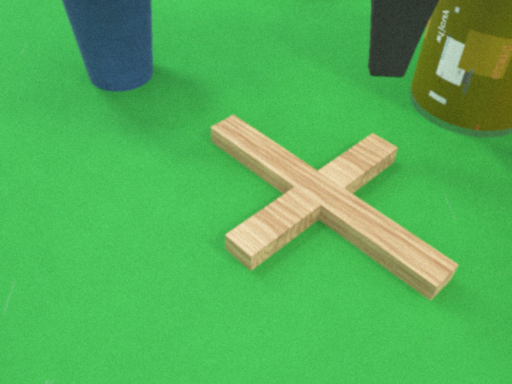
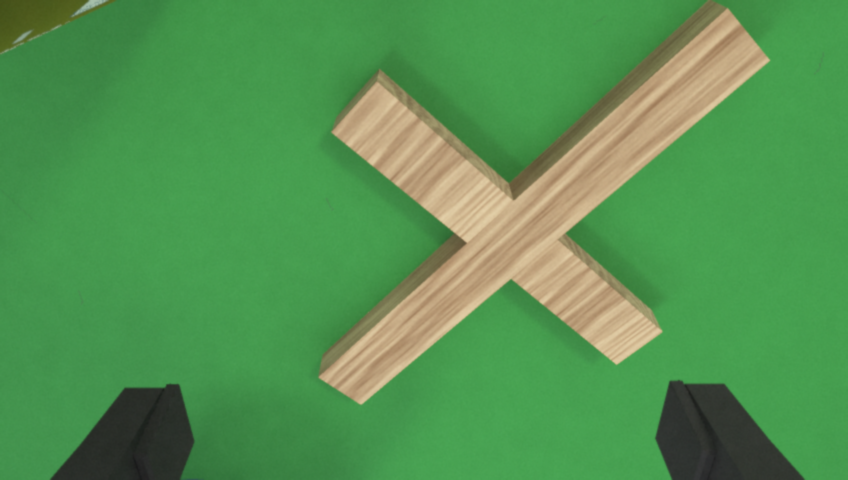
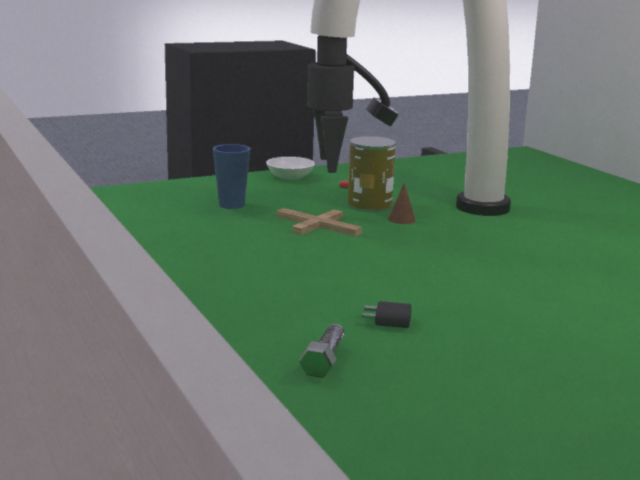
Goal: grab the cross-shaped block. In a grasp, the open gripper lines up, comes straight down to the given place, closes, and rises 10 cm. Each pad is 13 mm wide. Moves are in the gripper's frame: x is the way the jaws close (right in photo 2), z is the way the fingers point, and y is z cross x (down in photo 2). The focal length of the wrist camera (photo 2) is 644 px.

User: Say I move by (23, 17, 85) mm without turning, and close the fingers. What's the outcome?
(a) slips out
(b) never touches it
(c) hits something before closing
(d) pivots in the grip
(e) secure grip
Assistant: e

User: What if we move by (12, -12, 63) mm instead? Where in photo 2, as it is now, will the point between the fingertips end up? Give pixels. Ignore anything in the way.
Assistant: (476, 170)

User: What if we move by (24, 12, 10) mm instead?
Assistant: (558, 419)

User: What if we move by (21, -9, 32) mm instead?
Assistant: (532, 251)
